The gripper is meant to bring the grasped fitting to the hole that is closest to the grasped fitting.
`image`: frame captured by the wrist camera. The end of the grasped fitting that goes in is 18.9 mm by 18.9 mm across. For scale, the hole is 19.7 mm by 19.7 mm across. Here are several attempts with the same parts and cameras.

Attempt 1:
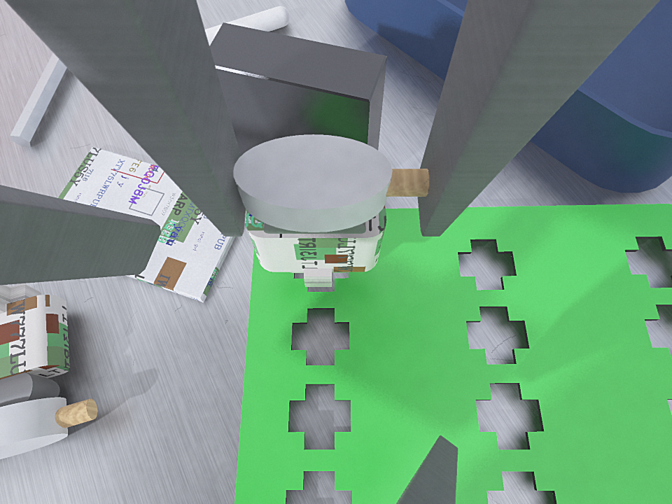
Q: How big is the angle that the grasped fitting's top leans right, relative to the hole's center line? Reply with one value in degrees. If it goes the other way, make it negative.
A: 2.0
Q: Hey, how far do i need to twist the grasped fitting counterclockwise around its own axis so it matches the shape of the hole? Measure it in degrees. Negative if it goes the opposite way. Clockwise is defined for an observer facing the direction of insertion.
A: 0.0
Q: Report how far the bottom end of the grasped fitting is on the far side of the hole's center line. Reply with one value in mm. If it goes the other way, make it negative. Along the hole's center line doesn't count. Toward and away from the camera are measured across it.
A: -2.7
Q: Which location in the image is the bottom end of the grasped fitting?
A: [319, 261]
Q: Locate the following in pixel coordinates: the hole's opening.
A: [321, 266]
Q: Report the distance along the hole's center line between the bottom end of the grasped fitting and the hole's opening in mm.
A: 10.7 mm

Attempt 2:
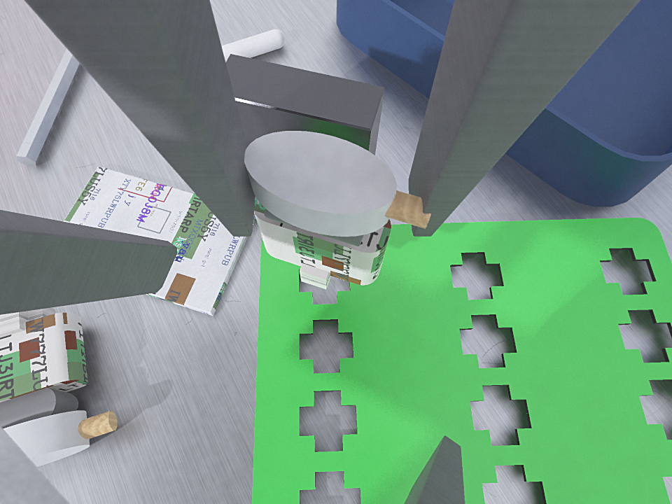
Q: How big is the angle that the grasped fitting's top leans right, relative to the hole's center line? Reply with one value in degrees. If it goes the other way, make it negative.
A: 0.0
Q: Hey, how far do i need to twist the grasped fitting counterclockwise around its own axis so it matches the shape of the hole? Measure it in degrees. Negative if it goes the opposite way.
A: 20.9
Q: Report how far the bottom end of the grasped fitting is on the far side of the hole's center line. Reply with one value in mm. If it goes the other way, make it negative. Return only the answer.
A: -2.1
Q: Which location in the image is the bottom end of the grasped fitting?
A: [323, 261]
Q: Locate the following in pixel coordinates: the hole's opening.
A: [324, 279]
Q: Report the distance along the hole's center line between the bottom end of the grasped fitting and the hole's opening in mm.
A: 23.4 mm

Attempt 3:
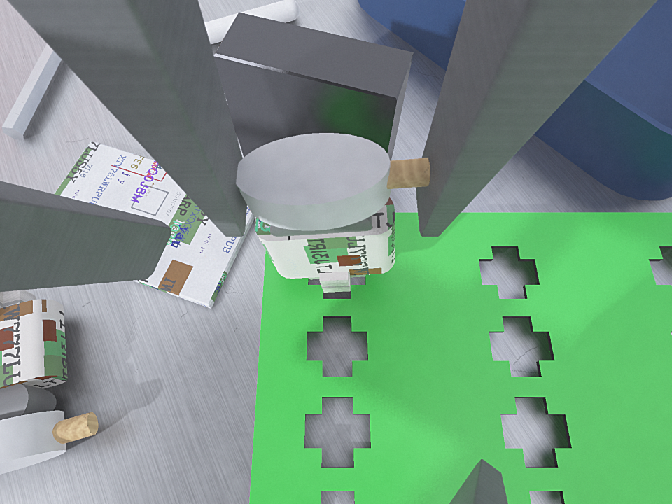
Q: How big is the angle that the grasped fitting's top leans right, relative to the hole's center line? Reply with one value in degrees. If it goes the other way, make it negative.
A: -7.3
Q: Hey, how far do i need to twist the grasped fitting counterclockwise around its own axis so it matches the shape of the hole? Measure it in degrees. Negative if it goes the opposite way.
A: -0.2
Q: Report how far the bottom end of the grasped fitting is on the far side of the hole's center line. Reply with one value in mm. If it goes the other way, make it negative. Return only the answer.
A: 0.0
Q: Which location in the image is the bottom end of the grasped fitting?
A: [337, 266]
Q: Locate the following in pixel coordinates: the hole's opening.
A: [336, 271]
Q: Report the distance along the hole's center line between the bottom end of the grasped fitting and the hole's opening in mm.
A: 4.6 mm

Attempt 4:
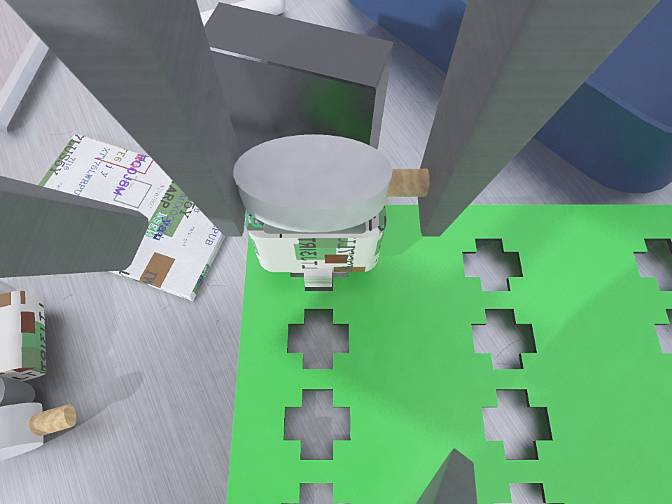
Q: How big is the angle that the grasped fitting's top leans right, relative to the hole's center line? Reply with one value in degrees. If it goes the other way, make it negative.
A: 0.0
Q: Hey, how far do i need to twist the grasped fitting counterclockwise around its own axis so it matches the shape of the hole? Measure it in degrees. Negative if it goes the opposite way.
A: 0.0
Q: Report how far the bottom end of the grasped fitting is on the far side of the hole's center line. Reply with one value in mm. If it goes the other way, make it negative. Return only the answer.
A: 0.0
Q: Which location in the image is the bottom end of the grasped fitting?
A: [319, 261]
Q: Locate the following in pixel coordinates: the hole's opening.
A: [319, 264]
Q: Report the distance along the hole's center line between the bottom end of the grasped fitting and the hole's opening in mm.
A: 2.4 mm

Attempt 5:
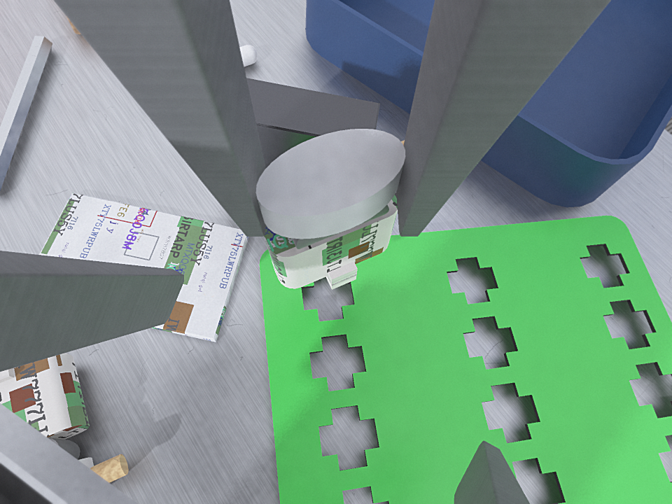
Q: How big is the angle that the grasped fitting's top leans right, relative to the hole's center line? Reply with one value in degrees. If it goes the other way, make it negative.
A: -4.6
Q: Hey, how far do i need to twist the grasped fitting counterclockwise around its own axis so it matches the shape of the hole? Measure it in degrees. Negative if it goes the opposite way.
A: -16.1
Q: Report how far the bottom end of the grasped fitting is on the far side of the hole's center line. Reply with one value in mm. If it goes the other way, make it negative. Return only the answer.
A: 3.0
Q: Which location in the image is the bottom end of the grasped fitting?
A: [332, 261]
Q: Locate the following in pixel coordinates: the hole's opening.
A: [327, 295]
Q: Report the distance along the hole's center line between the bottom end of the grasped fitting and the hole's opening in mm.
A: 25.7 mm

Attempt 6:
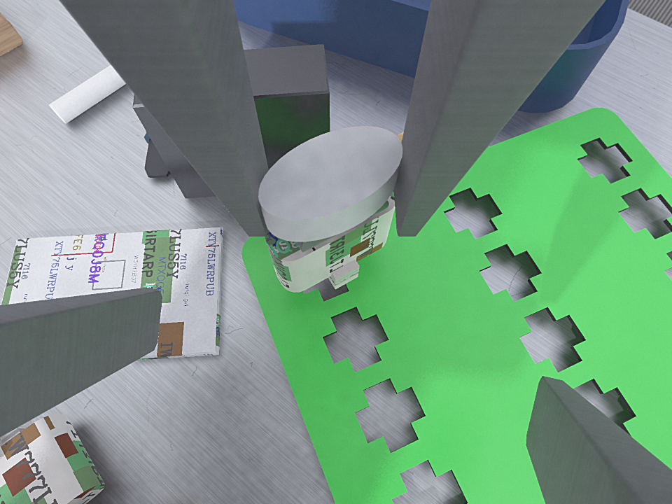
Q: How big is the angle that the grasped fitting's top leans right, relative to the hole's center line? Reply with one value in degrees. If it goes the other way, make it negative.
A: 0.0
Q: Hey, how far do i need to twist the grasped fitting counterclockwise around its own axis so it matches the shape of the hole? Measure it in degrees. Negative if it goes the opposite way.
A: -7.1
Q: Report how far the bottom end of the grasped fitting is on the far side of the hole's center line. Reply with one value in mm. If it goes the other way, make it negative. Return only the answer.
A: 1.3
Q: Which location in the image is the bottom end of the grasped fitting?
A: [332, 261]
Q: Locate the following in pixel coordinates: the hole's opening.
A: [325, 271]
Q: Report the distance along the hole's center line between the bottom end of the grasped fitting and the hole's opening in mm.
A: 6.0 mm

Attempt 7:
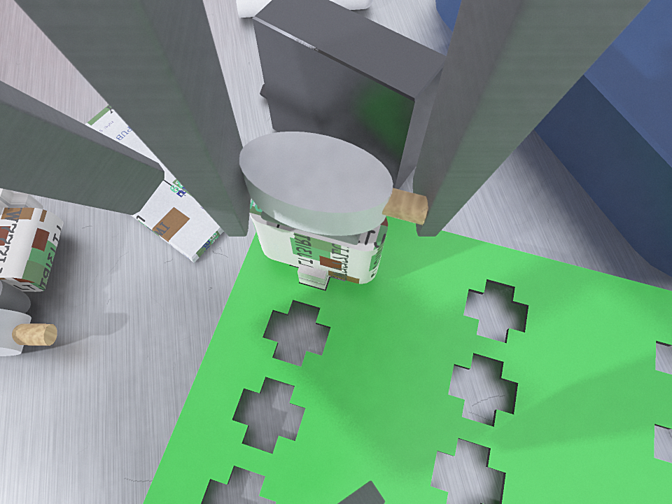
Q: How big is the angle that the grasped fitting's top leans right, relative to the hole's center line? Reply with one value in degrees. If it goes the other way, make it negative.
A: -0.1
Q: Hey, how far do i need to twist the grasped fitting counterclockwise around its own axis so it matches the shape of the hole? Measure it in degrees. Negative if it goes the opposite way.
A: 0.0
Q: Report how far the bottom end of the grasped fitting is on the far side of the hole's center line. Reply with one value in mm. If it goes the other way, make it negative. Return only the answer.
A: -0.3
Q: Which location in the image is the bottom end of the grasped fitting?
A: [320, 261]
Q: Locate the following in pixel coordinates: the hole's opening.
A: [321, 260]
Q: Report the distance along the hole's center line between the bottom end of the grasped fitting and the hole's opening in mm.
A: 0.2 mm

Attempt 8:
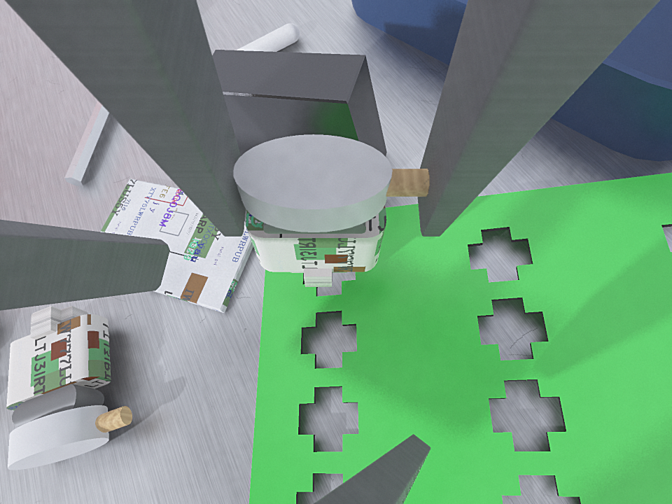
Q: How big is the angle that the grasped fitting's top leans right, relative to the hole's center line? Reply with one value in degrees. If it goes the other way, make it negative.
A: 13.9
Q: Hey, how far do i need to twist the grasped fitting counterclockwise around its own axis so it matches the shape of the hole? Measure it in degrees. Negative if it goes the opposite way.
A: 0.0
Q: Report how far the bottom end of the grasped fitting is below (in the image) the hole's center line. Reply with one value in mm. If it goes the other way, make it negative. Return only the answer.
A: 2.3
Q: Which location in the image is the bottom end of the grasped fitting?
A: [319, 261]
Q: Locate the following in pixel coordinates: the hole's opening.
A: [328, 270]
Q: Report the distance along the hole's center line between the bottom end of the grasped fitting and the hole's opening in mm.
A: 13.3 mm
